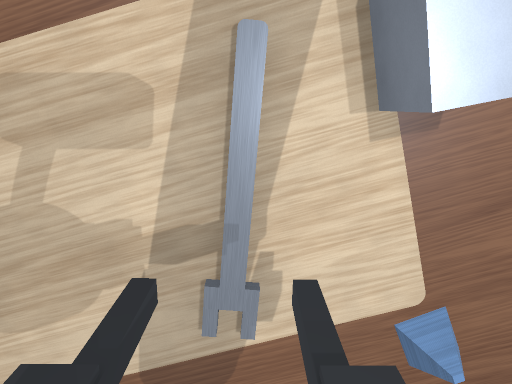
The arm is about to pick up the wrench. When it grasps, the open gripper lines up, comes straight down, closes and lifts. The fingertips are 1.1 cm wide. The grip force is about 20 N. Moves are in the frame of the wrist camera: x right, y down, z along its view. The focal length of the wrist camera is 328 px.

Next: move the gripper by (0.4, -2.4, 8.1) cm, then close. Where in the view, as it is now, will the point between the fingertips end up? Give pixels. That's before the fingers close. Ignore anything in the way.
(242, 215)

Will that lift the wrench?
No.

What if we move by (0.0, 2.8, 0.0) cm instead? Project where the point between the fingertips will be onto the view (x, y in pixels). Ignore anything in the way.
(225, 358)

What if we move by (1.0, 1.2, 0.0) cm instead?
(248, 318)

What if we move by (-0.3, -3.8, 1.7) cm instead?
(222, 196)

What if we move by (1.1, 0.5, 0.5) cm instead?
(253, 297)

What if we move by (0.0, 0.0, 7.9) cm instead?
(236, 253)

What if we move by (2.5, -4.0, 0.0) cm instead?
(285, 192)

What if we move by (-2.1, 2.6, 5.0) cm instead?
(196, 310)
